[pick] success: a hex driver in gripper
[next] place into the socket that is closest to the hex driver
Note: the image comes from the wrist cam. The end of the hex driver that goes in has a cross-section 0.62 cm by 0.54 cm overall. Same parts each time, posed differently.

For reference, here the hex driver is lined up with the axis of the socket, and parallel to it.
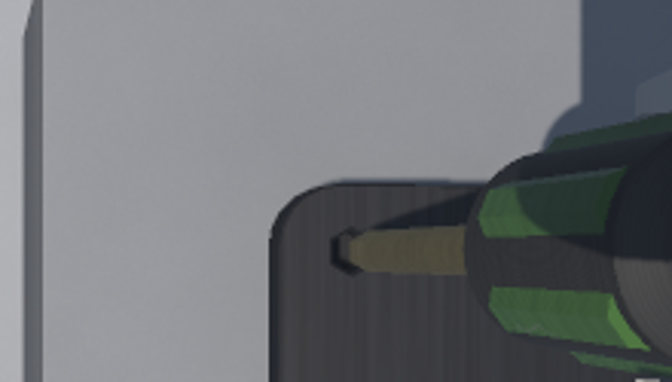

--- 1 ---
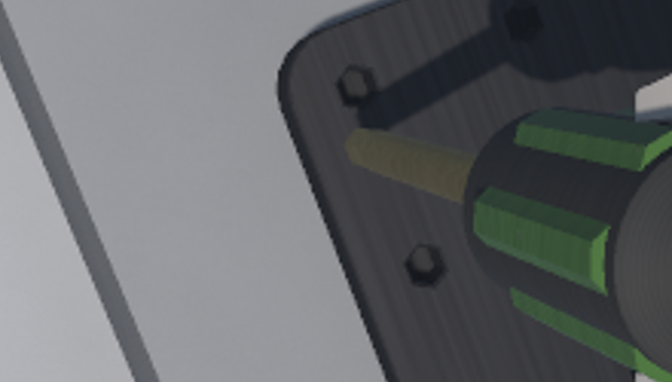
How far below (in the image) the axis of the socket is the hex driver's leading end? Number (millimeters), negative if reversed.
10
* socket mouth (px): (358, 87)
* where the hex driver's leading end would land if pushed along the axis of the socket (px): (336, 146)
